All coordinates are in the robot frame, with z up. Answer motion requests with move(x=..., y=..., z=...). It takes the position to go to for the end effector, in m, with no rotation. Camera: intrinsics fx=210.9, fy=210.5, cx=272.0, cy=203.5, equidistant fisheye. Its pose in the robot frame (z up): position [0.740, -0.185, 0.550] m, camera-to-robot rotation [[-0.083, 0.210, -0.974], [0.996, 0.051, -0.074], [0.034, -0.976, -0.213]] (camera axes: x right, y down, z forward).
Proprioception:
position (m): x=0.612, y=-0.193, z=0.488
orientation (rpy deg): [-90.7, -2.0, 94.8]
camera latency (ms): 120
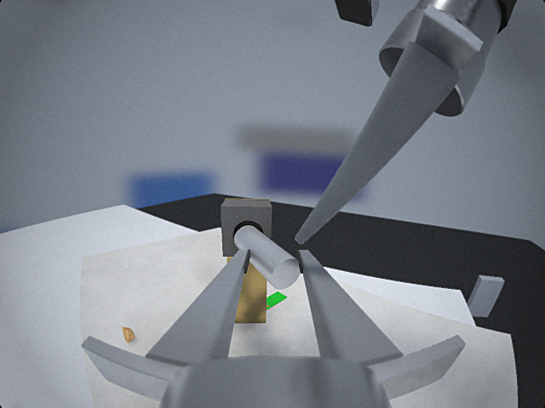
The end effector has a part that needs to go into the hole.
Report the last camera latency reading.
120 ms

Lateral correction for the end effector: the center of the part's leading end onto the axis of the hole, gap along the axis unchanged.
move(x=0.612, y=-0.192, z=0.488)
